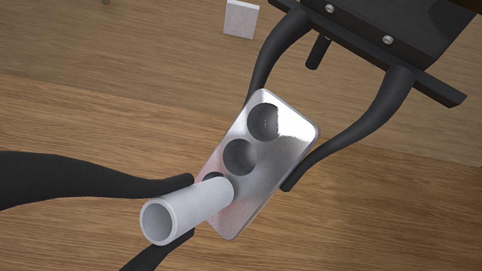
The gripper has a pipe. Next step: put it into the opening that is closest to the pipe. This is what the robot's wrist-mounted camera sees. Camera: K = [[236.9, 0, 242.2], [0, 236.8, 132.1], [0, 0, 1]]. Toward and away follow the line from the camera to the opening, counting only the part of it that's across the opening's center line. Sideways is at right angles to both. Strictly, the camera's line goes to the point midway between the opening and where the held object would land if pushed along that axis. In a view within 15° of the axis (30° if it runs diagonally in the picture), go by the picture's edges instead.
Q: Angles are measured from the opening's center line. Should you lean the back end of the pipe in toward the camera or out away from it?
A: away
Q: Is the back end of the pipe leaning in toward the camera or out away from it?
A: toward
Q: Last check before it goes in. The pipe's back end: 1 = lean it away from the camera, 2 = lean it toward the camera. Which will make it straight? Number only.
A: 1
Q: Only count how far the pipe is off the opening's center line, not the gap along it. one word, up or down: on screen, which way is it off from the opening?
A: down
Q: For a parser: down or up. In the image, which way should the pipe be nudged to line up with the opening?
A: up
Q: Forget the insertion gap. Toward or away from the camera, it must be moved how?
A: Away from the camera
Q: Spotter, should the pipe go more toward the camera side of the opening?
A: No
